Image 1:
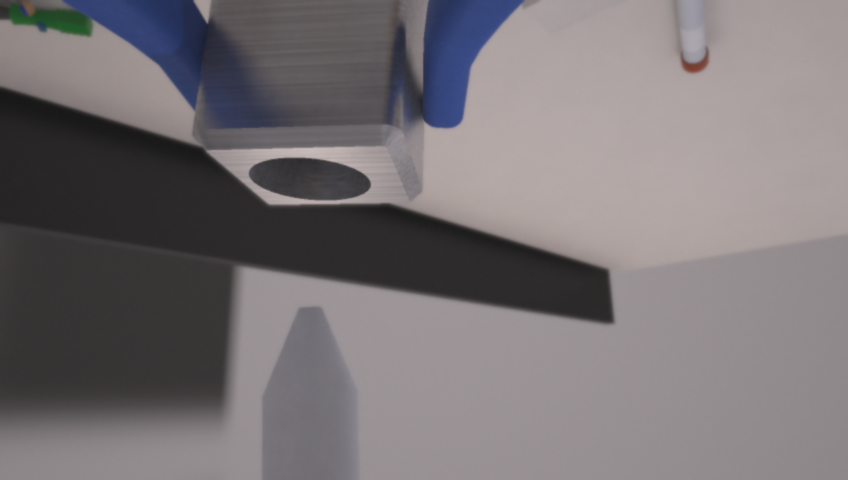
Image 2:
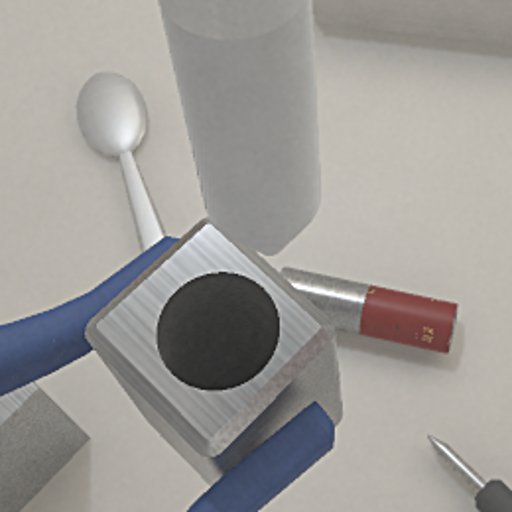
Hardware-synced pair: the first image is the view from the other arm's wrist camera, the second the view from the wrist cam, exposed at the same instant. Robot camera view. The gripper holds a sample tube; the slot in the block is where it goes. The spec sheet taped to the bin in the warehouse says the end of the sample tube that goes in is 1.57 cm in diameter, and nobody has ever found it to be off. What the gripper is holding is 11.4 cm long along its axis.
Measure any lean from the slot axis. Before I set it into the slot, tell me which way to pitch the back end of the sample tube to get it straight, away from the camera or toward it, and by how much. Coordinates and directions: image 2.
Toward the camera by 5°

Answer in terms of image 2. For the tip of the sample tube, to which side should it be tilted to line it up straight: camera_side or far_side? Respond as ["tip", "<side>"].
["tip", "far_side"]

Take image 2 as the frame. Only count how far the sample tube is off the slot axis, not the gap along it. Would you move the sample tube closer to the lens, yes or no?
Yes

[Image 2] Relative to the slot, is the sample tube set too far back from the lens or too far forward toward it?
Too far back from the lens, 3 mm.

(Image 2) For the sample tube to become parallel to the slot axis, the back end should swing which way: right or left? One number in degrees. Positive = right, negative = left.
-3

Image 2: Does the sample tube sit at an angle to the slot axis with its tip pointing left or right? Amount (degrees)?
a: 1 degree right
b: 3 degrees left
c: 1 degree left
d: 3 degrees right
b

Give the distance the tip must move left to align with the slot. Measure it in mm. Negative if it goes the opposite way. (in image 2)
11

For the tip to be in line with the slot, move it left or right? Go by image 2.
Left
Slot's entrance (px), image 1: [310, 181]
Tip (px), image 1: [310, 307]
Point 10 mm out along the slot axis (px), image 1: [306, 241]
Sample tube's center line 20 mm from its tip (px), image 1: [311, 429]
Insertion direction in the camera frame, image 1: [0.03, -0.97, 0.26]
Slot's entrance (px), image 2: [218, 329]
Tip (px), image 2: [270, 243]
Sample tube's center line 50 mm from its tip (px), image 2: [239, 21]
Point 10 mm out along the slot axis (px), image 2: [210, 308]
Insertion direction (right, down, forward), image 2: [-0.02, 0.47, 0.88]
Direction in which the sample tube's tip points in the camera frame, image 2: [-0.03, 0.56, 0.83]
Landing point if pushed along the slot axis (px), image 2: [279, 289]
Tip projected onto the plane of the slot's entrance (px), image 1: [318, 203]
